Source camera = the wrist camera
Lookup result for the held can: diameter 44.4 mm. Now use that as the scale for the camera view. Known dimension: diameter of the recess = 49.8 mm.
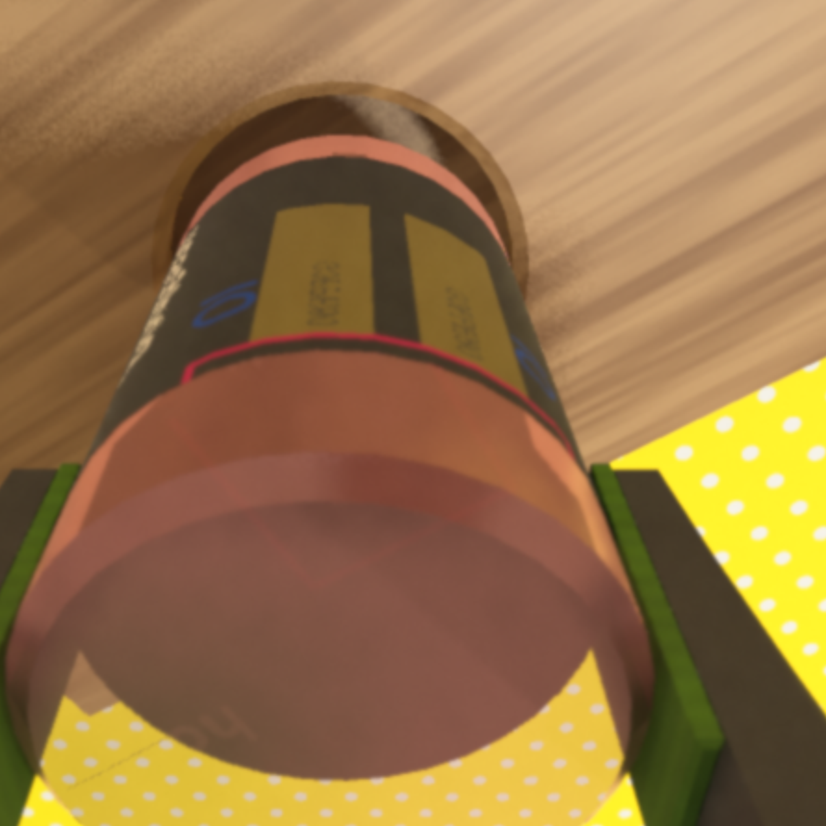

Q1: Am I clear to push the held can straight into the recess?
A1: Yes. It's lined up and straight, so push it straight in.

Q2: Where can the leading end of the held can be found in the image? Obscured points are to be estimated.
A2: x=342, y=304

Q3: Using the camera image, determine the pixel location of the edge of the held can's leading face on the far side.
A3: x=338, y=434

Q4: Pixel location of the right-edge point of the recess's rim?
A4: x=513, y=288

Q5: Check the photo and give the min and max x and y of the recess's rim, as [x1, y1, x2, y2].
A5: [166, 98, 514, 431]

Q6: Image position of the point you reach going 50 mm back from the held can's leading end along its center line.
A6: x=336, y=524

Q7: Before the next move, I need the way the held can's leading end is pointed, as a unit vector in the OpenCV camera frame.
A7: [0.00, -0.56, 0.83]

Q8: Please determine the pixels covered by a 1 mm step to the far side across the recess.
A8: 6.7

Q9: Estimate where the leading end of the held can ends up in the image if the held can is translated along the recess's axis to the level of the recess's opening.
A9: x=343, y=275
